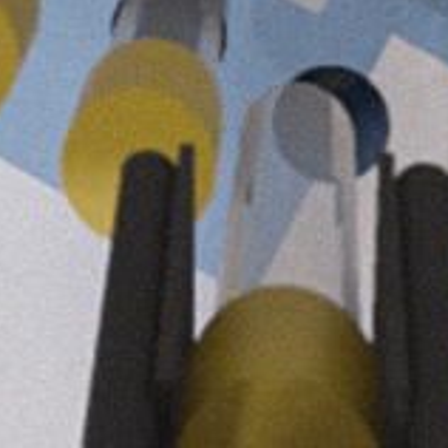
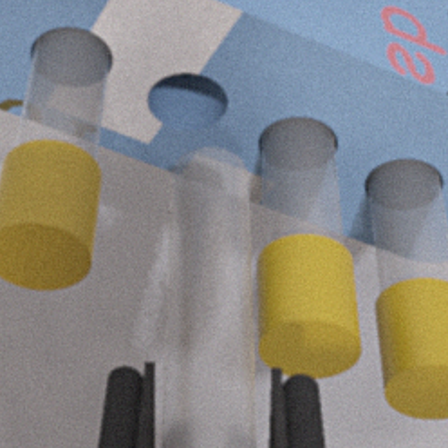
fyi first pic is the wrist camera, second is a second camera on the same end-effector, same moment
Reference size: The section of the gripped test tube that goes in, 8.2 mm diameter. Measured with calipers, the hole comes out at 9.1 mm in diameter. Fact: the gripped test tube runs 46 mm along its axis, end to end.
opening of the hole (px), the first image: [331, 124]
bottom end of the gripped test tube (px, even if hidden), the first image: [296, 136]
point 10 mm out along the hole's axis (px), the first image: [334, 176]
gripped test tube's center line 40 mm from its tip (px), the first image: [281, 418]
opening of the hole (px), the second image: [187, 102]
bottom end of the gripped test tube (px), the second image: [209, 169]
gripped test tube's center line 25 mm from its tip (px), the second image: [209, 394]
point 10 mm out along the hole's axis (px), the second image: [184, 172]
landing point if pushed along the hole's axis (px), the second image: [211, 115]
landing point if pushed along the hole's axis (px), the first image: [297, 97]

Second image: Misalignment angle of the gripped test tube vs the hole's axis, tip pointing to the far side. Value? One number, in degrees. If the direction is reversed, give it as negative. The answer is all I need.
-2

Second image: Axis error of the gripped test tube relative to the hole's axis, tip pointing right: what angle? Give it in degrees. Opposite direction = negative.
-1

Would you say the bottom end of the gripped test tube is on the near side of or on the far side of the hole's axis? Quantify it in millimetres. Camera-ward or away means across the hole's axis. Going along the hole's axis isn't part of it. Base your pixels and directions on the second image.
far side, 1.9 mm

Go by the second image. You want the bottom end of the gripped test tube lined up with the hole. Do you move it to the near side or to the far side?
near side

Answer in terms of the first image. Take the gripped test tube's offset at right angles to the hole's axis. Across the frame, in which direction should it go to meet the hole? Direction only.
right

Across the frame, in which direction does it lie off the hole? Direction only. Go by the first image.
left
